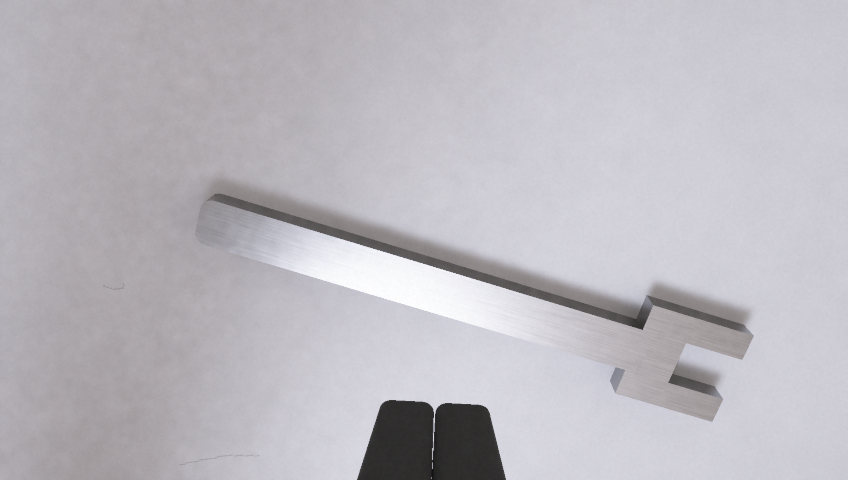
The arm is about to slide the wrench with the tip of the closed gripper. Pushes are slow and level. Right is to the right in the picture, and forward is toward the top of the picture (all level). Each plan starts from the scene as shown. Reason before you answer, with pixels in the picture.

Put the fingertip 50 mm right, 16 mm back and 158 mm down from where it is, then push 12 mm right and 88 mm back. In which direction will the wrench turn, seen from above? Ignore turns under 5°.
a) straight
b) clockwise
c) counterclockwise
Center of mass: (495, 303)
Path: (581, 245) to (599, 461)
Looking along the push, its line passes 32 mm left of the center of mass.
Pushing on the left turns it clockwise.
Answer: b

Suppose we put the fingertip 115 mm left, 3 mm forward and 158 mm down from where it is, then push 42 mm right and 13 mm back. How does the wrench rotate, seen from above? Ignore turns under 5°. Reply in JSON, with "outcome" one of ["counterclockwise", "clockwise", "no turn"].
Center of mass: (495, 303)
Path: (114, 189) to (236, 225)
The line of the push goes through the center of mass.
That leaves almost no lever to turn it.
Answer: {"outcome": "no turn"}
